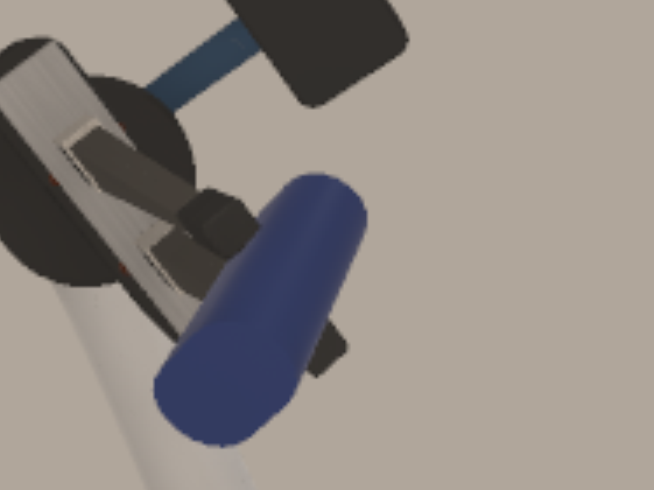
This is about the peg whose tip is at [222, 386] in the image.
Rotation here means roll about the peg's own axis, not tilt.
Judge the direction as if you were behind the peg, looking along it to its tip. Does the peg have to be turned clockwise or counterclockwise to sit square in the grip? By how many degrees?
19 degrees counterclockwise
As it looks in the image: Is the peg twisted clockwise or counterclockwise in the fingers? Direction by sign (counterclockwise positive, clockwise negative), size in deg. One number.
+19
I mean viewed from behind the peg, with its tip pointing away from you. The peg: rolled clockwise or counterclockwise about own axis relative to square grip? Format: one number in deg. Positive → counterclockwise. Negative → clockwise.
-19
